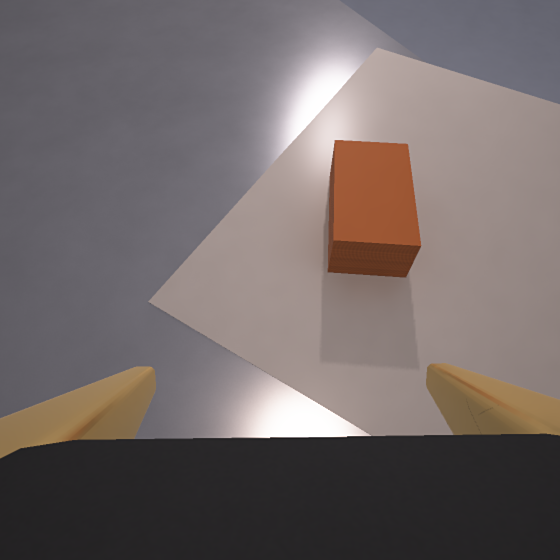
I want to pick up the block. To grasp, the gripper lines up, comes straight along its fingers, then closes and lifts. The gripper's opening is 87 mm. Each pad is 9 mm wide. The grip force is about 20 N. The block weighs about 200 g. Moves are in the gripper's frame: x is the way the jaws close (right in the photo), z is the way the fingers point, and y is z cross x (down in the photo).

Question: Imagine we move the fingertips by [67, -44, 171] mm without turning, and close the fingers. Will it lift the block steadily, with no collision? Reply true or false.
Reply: true

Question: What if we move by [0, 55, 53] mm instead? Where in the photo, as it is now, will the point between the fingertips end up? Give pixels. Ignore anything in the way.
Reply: [287, 433]

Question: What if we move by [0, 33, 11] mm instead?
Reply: [290, 449]

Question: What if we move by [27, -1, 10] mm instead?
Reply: [368, 361]

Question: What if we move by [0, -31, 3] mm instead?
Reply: [290, 282]

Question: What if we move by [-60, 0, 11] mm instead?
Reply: [115, 364]

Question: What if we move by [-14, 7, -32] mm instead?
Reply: [238, 461]

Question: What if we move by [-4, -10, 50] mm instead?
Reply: [277, 303]

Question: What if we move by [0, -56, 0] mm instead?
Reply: [291, 201]
